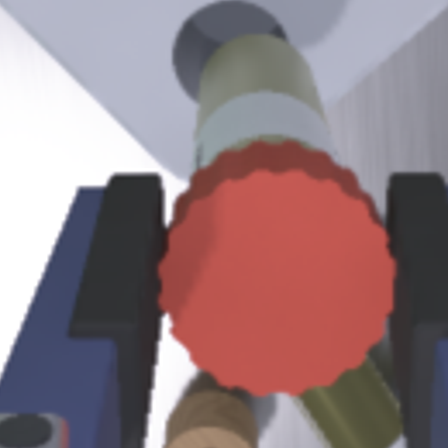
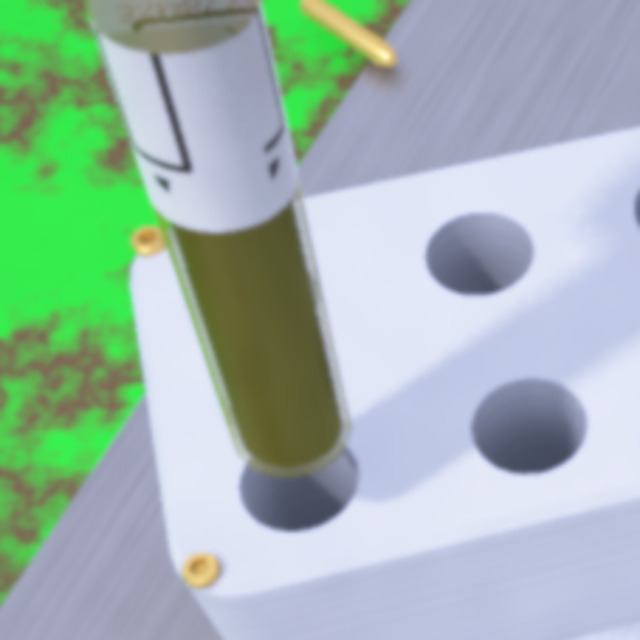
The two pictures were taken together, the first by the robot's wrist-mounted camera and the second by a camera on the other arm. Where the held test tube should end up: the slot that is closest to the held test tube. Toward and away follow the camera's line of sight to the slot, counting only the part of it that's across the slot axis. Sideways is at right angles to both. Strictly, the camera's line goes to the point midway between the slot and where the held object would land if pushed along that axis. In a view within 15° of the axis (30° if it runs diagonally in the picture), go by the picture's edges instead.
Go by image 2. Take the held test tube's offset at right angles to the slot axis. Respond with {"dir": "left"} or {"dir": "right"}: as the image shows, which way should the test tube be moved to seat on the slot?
{"dir": "left"}
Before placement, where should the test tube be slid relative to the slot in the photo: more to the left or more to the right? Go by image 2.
It should be slid more to the left.
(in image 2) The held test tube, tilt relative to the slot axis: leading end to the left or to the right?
left
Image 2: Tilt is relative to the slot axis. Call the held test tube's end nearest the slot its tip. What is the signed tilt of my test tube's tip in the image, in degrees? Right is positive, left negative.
-6°
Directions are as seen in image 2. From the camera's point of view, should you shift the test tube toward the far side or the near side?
The far side
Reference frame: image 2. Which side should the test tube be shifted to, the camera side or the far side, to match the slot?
The far side, 4.1 mm.
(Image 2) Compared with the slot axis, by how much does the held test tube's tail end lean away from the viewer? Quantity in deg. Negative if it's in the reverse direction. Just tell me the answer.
3
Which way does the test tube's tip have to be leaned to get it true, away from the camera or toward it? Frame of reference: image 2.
Away
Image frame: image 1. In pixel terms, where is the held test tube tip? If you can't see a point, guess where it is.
(257, 90)
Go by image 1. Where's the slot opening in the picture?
(231, 57)
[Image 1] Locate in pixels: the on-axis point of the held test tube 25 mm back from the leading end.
(260, 120)
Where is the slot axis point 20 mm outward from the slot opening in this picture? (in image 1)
(229, 90)
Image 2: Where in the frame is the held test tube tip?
(293, 434)
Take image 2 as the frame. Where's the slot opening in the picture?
(299, 480)
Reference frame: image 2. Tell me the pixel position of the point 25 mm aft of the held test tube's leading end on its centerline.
(264, 329)
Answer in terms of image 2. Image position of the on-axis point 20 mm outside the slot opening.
(268, 415)
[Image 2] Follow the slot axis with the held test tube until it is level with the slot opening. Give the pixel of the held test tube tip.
(319, 492)
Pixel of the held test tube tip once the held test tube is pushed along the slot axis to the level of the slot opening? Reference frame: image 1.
(257, 61)
